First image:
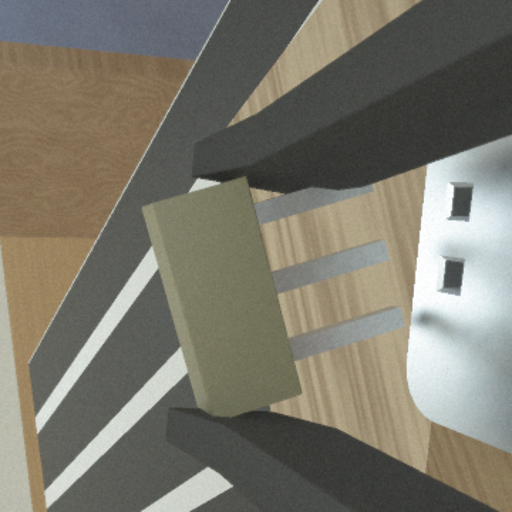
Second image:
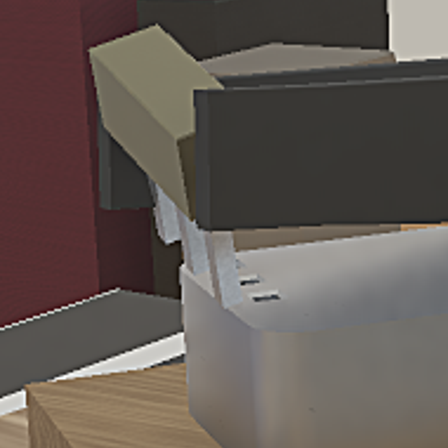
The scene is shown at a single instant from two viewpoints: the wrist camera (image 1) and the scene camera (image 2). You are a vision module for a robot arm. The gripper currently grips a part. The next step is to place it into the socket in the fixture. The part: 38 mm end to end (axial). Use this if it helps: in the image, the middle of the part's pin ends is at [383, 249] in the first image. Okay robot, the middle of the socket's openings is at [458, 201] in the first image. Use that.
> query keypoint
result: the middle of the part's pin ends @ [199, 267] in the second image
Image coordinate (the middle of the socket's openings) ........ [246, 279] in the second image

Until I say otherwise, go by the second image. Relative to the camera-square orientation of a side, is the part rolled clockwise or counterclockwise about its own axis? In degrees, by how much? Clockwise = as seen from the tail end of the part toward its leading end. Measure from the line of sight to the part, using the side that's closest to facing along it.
19° counterclockwise
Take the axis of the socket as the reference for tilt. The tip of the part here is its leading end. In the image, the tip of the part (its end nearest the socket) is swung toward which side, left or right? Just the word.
right
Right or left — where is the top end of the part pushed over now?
It is pushed over to the left.
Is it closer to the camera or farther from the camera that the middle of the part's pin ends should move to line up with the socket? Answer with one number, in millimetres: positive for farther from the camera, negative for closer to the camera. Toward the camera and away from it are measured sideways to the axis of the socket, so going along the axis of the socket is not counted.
11.5
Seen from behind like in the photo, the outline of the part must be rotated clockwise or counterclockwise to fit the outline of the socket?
clockwise
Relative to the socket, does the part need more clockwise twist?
Yes.
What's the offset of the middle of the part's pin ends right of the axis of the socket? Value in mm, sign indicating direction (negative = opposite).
-8.2
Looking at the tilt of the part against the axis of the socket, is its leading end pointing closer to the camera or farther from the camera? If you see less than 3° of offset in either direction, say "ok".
Farther
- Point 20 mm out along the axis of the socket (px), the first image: [354, 197]
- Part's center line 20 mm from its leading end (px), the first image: [275, 282]
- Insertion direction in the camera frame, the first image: [0.93, -0.04, 0.37]
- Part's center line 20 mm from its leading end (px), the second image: [182, 170]
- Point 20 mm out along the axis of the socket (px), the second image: [241, 170]
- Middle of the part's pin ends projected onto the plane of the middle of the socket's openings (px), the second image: [201, 299]
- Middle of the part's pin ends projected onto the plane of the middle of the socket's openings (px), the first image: [410, 250]
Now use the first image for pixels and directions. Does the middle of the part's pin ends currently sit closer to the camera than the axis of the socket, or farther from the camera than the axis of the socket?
Farther
